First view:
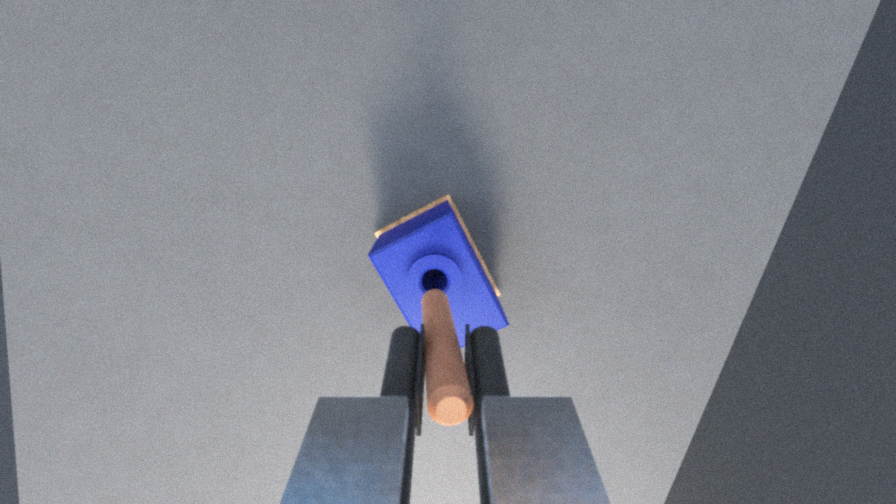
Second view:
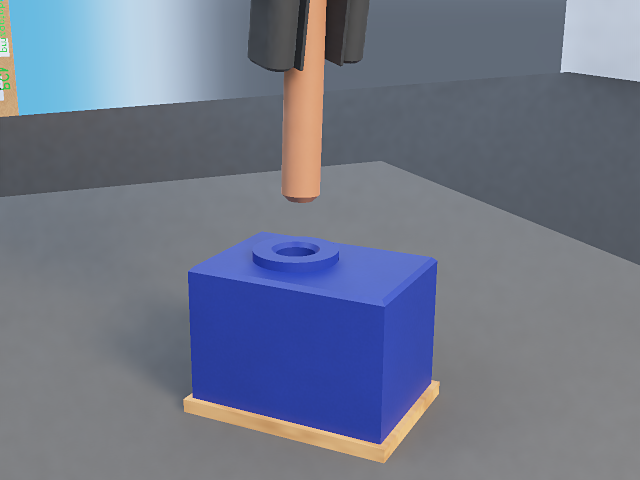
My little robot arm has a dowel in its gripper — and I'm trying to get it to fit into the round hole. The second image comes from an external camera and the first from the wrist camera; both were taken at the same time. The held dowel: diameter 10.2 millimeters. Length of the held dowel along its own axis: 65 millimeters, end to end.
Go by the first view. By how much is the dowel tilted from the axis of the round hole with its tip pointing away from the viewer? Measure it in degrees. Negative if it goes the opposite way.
1.1

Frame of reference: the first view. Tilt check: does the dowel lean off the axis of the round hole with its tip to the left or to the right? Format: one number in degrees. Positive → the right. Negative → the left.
-2.8

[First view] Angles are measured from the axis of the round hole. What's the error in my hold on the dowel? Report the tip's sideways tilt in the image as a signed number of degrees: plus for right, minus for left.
-2.8°

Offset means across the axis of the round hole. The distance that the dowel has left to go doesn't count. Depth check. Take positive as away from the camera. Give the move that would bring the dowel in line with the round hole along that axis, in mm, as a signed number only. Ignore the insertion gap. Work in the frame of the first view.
-2.2

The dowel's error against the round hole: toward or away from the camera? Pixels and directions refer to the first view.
Away

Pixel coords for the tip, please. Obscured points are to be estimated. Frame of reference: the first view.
(434, 300)

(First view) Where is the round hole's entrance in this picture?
(434, 282)

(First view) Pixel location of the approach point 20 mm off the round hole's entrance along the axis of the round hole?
(434, 301)

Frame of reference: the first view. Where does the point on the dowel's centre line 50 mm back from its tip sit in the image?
(445, 372)

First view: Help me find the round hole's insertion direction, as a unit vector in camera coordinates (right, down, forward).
[-0.03, -0.26, 0.97]

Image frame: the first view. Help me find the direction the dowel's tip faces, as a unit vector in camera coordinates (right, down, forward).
[-0.08, -0.24, 0.97]

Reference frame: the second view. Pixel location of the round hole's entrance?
(295, 248)

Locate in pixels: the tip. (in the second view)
(300, 200)

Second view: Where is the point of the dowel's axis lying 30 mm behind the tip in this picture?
(303, 85)

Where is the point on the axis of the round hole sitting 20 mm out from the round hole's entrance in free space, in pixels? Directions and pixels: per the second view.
(295, 176)

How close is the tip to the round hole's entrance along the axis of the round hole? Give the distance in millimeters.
14.1 mm

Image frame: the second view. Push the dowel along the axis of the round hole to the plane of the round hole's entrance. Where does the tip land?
(300, 251)

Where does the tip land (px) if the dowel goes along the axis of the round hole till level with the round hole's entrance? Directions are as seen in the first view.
(434, 287)

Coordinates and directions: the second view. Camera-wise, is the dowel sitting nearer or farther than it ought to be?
nearer
